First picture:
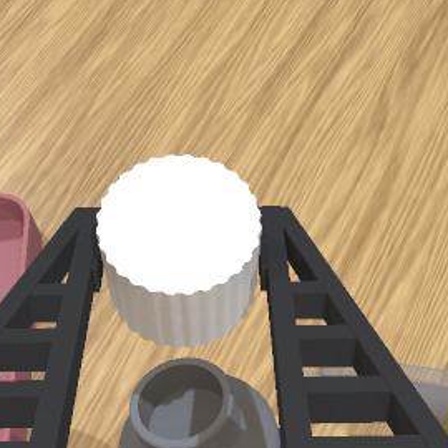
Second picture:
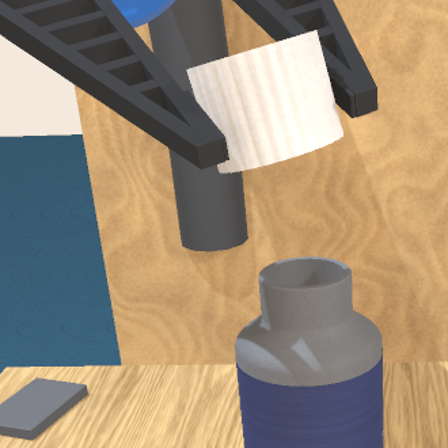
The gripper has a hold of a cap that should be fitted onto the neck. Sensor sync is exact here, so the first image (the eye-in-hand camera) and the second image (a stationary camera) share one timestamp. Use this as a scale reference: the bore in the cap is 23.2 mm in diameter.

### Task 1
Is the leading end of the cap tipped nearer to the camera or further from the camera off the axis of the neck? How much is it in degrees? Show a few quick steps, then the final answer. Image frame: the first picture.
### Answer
If it were straight, the cap would be seen about 40° from end-on
It's seen about 28° from end-on
Its upper end leans 40 - 28 = 12° nearer to the camera, so its leading end points further from the camera
Answer: 12° further

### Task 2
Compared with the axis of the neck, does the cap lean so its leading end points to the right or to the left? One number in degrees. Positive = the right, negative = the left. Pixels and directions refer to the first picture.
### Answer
-6

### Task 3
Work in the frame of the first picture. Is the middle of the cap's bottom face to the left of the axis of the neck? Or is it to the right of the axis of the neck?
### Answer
right

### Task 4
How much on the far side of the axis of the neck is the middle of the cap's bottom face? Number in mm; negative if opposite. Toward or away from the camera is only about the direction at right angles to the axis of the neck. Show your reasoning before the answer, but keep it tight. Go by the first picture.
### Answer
The first picture: leading end at (183, 281), neck at (180, 400)
The second picture: leading end at (281, 152), neck at (305, 271)
Let g be the gap along the axis, d the offset away from the first picture's camera, and s the offset to the right in the first picture
s ≈ 8.7 mm
In the first picture it looks 20.2 mm out along the axis: 0.55 g + 0.83 d - 0.03 s = 20.2
In the second picture it looks 25.0 mm out along the axis: 0.94 g - 0.27 d - 0.22 s = 25.0
Solving: g = 30.0 mm, d = 4.8 mm
Answer: 4.8
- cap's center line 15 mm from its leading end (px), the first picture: (180, 240)
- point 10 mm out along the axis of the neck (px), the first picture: (169, 375)
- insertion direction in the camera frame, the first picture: [0.15, 0.60, 0.79]
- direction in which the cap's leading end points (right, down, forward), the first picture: [-0.03, 0.46, 0.89]
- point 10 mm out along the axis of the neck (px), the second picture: (302, 231)
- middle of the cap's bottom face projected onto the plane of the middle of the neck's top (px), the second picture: (289, 286)
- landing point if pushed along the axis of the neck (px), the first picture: (212, 368)
